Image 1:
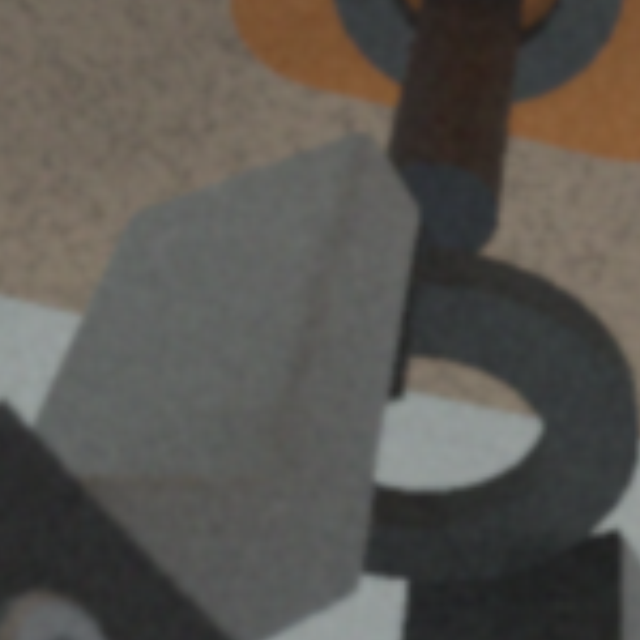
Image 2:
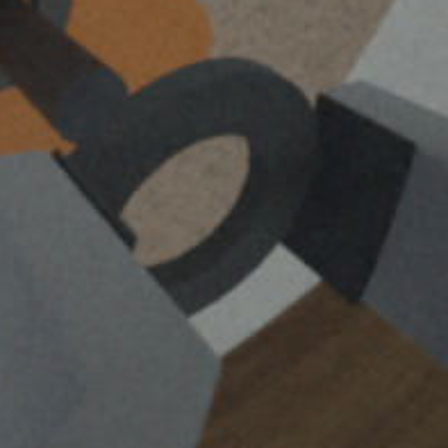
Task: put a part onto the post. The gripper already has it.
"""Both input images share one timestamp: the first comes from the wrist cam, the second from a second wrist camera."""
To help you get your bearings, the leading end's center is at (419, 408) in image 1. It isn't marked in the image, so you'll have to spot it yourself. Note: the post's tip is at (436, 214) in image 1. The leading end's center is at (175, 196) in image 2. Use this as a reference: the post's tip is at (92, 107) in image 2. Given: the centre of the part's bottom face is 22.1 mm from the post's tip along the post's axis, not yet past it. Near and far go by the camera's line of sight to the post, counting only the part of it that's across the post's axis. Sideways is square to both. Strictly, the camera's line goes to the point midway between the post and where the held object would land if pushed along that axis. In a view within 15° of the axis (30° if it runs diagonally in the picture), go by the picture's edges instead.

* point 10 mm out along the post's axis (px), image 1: (424, 292)
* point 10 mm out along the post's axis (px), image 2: (129, 141)
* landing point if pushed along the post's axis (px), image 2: (86, 112)
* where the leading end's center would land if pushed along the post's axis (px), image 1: (446, 219)

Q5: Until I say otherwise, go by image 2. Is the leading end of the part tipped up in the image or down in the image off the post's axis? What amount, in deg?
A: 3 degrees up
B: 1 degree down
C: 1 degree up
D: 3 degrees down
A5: A

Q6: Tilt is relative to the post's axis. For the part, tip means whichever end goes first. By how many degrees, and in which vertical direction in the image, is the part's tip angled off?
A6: 3° up

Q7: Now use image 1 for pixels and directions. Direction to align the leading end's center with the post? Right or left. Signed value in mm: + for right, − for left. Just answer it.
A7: -1

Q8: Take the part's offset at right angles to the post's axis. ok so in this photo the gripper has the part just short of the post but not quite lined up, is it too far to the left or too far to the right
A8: too far to the right
